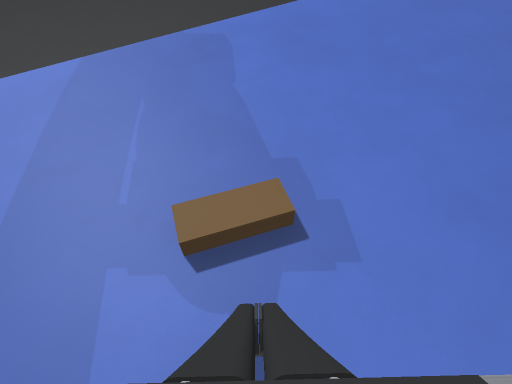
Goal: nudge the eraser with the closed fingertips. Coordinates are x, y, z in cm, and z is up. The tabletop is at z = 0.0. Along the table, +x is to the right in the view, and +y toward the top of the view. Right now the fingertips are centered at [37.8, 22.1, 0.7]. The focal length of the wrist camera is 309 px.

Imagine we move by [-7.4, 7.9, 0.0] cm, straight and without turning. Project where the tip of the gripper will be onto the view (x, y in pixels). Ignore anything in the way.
[131, 180]

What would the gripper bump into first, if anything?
The eraser

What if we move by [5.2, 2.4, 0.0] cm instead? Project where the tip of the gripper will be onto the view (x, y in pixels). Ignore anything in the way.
[368, 265]

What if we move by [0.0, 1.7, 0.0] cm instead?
[258, 282]

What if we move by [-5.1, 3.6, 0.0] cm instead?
[155, 246]

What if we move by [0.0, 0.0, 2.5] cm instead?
[257, 297]
